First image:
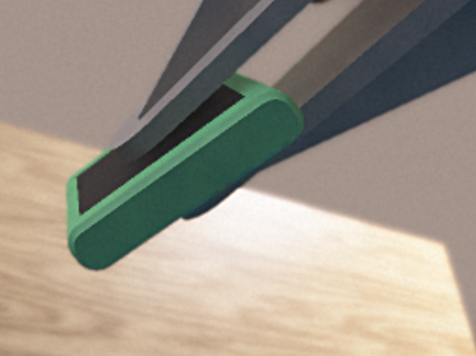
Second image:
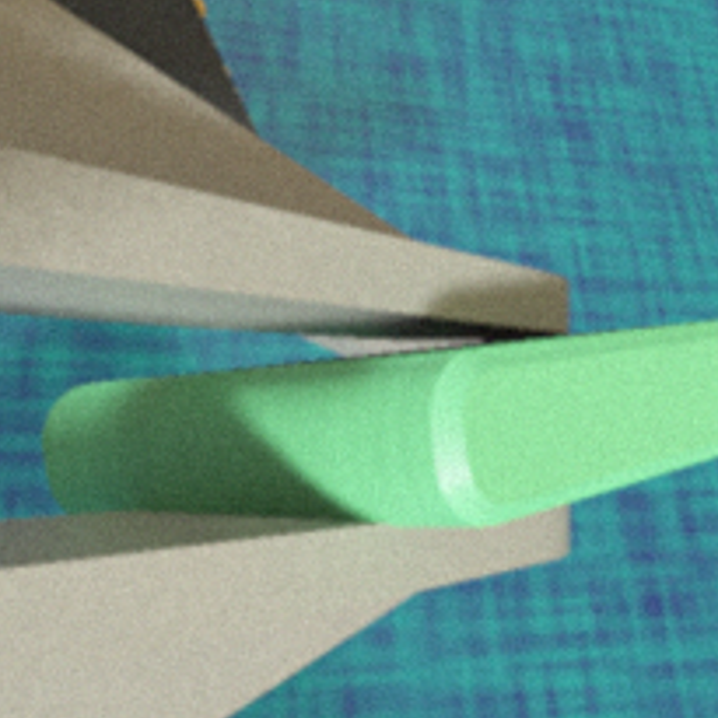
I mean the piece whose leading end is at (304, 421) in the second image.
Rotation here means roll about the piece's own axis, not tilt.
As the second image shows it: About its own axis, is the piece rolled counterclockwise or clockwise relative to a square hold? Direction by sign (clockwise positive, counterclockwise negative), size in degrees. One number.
-7.3

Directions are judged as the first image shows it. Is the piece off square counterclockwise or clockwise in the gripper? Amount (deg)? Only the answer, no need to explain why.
clockwise, 7.3°

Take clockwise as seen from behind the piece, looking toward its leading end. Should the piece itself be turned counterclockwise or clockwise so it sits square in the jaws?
clockwise

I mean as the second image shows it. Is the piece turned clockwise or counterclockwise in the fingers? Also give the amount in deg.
counterclockwise, 7.3°
